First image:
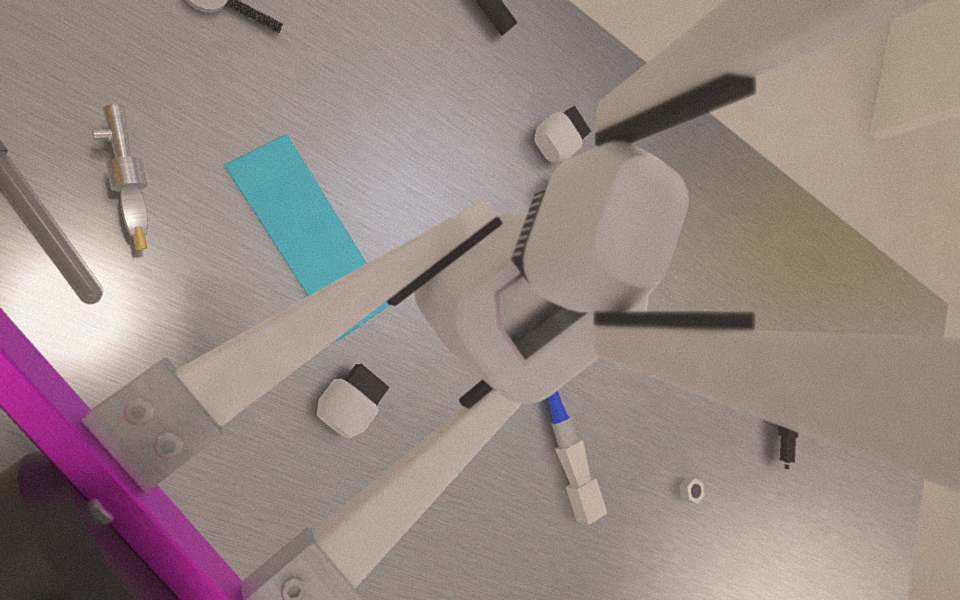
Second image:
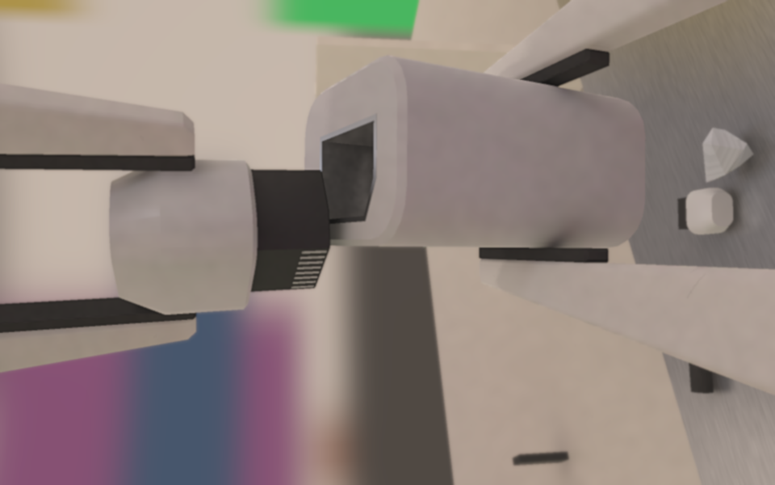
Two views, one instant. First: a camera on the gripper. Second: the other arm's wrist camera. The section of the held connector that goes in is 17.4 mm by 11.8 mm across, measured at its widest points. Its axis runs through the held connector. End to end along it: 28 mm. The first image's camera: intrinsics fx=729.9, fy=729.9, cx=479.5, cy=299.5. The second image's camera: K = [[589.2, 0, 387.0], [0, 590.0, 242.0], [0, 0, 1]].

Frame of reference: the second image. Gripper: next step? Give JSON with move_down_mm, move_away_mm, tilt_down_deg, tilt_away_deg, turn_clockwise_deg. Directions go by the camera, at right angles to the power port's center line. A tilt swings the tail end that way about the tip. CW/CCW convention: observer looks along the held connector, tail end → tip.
{"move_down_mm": -9.3, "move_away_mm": -5.7, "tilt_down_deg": -3, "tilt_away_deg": -9, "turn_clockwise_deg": 32}
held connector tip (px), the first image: (551, 240)
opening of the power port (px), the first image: (546, 301)
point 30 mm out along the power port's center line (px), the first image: (620, 327)
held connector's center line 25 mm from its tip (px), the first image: (630, 224)
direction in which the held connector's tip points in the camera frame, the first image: [-0.35, 0.01, 0.94]
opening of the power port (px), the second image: (345, 174)
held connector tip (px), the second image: (317, 235)
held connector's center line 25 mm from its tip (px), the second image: (141, 240)
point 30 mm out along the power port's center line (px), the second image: (119, 158)
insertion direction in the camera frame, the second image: [0.88, 0.01, 0.48]
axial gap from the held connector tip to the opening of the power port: 1.7 mm
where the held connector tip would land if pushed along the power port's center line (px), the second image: (327, 236)
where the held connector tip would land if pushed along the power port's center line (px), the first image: (548, 239)
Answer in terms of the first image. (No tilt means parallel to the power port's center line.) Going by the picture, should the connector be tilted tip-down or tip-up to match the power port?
tip-up
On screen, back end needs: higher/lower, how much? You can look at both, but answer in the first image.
Lower, 8°
